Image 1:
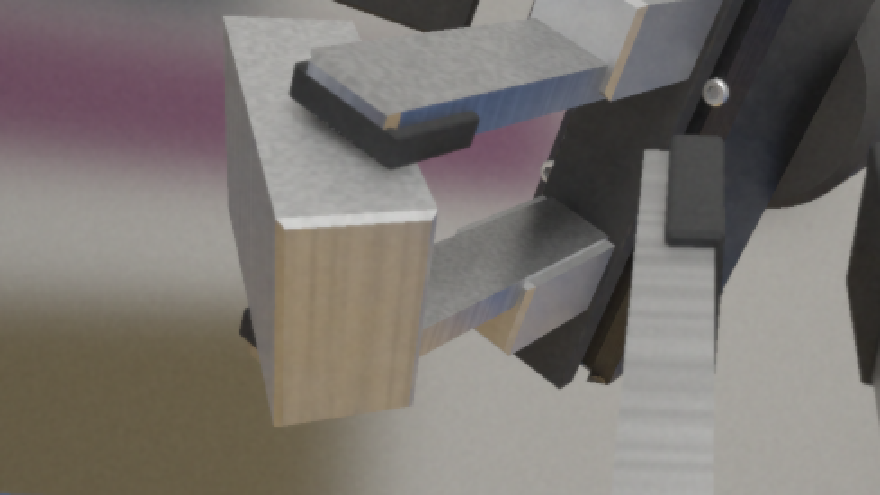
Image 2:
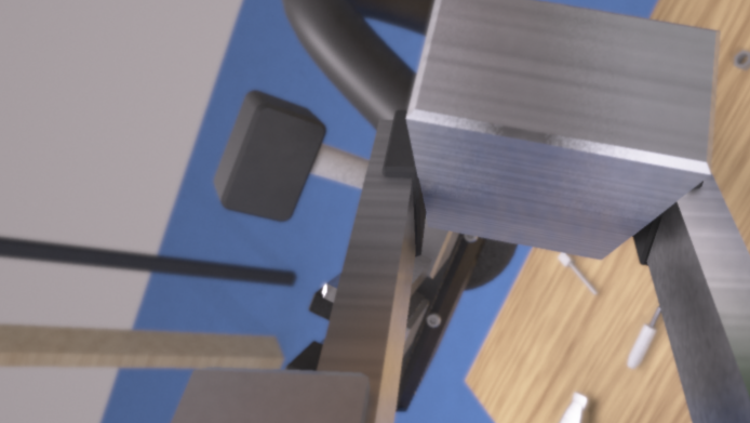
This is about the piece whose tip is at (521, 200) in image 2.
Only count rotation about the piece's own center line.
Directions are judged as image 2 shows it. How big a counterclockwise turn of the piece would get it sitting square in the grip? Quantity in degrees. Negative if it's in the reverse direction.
9
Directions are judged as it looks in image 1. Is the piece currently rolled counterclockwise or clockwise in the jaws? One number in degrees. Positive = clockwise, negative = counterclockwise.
-9
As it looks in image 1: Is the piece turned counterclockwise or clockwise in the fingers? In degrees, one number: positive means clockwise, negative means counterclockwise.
-9
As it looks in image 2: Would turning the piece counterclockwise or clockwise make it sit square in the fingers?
Counterclockwise
